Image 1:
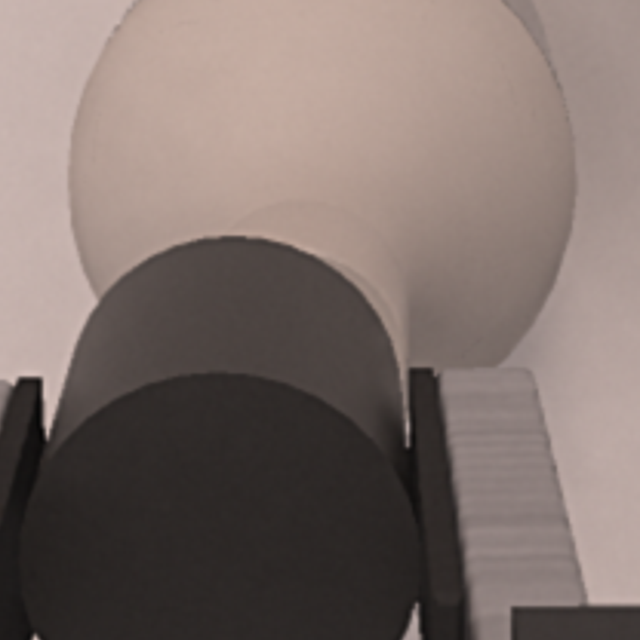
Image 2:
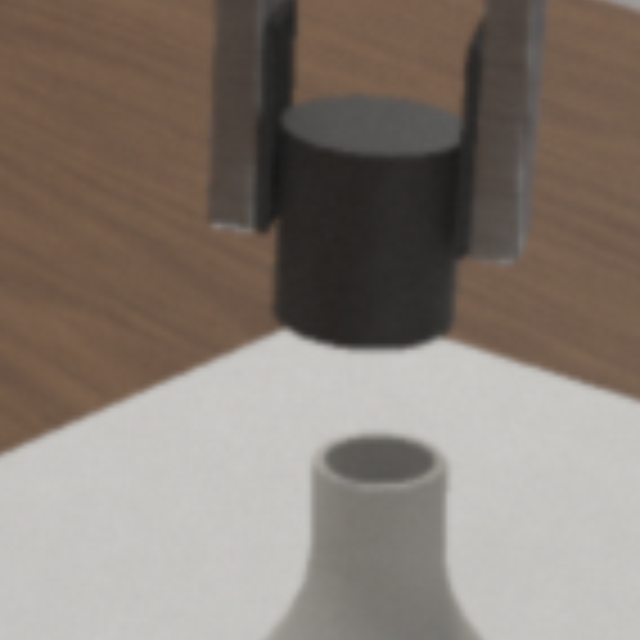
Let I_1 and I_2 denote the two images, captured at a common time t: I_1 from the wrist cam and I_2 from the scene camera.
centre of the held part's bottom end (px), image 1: [234, 394]
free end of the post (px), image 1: [295, 355]
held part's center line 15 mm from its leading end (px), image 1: [224, 512]
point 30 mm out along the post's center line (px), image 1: [262, 582]
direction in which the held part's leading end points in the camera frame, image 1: [0.01, -0.14, 0.99]
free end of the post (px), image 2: [379, 459]
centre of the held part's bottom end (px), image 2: [362, 316]
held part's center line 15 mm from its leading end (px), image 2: [372, 175]
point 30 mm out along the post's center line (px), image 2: [384, 177]
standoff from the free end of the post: 1.4 cm
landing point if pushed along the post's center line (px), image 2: [360, 444]
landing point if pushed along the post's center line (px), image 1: [253, 308]

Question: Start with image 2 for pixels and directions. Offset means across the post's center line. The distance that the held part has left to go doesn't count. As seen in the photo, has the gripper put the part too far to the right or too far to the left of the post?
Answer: It has put it too far to the left.

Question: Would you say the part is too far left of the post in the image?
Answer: Yes

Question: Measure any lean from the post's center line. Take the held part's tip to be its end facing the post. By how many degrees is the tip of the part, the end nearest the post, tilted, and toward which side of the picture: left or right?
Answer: 3° to the left

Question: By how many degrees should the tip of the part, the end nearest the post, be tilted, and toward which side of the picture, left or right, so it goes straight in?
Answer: 3° to the right

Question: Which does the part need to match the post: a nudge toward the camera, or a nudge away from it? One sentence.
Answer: It needs a nudge toward the camera.

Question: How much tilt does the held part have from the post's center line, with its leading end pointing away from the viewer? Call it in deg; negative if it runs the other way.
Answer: 0
